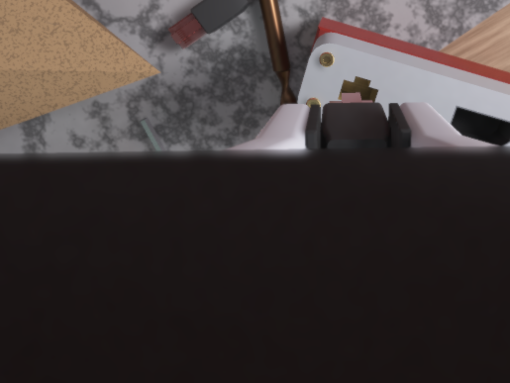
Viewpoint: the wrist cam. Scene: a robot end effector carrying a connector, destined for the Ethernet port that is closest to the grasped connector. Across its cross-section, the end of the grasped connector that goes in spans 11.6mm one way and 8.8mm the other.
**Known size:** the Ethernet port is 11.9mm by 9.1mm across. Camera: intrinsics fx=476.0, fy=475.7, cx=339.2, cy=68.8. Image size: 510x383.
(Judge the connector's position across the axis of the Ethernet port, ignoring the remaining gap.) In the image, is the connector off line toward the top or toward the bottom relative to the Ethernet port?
Toward the top

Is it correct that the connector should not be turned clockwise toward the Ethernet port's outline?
No

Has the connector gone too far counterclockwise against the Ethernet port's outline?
Yes

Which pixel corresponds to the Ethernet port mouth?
(358, 94)

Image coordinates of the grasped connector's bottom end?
(350, 112)

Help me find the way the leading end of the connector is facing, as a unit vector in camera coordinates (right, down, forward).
[-0.01, -0.16, 0.99]

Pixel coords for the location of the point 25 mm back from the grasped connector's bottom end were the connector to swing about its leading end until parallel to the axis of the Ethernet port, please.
(353, 143)

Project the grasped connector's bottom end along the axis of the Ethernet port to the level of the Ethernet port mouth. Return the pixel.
(348, 91)
